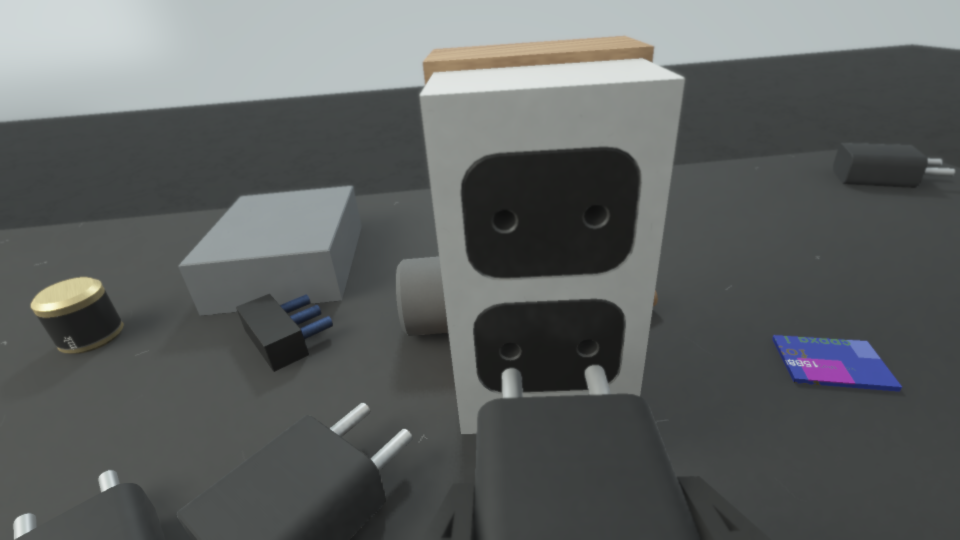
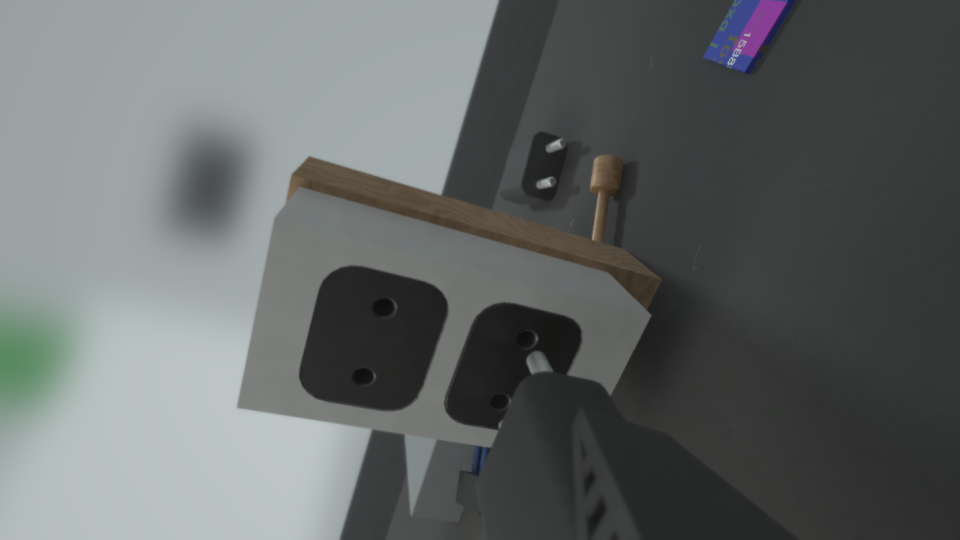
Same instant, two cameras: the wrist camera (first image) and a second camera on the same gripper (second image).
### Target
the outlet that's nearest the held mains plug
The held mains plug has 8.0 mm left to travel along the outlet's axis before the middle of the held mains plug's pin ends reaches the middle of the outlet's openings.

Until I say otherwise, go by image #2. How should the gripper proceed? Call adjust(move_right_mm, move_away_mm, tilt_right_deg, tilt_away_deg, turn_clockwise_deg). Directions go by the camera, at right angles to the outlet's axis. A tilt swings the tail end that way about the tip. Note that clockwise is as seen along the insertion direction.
adjust(0.0, 0.0, 0, 0, 0)
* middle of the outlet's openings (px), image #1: (548, 349)
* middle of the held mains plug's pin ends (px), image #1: (552, 372)
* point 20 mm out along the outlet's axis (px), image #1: (559, 411)
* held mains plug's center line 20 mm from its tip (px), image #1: (564, 443)
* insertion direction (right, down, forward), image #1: [0.01, -0.51, 0.86]
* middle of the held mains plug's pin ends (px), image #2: (521, 391)
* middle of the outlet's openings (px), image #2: (513, 372)
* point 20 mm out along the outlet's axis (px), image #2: (533, 426)
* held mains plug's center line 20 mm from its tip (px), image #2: (544, 454)
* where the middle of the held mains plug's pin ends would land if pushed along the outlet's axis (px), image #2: (513, 372)
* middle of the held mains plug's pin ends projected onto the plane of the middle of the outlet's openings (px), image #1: (548, 350)
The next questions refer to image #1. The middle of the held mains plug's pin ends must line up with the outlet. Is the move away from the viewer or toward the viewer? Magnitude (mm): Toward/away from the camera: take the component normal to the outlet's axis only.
0.1 mm toward
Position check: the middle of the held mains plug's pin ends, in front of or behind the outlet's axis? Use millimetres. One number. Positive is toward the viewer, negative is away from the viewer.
-0.1
